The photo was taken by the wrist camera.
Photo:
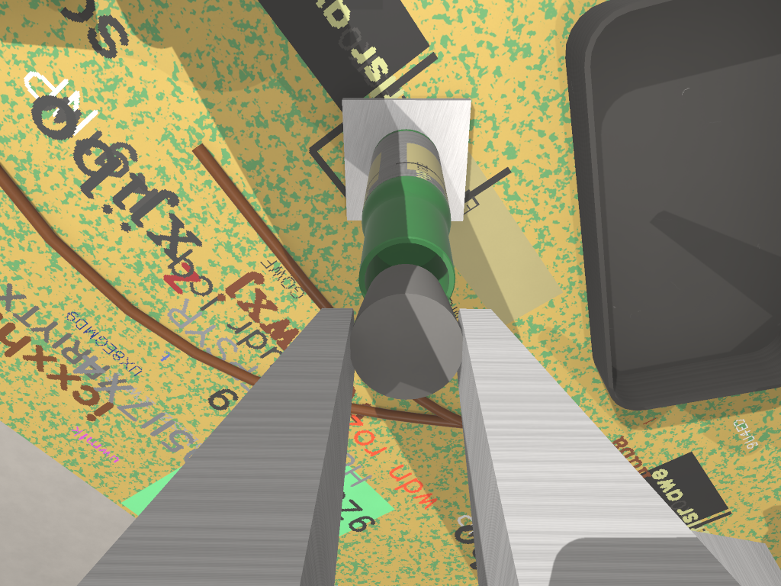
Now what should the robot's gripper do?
Tilt the held part's back end 12 degrees further from the camera, pivoting on its leading end. Shift the held part 0.5 mm to the right and 0.8 mm nearer to the camera. Then slide it straight in.
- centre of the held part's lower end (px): (405,301)
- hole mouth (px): (406,281)
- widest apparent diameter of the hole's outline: 84 px
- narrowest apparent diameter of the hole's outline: 74 px
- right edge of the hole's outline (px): (449,281)
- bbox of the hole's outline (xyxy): [364, 243, 449, 317]
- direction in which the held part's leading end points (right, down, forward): [0.02, -0.30, 0.95]
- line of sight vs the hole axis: 28 degrees
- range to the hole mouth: 17.6 cm
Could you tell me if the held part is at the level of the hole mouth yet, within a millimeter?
no
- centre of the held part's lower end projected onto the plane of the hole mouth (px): (405,283)
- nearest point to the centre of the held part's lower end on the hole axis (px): (407,299)
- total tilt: 12 degrees
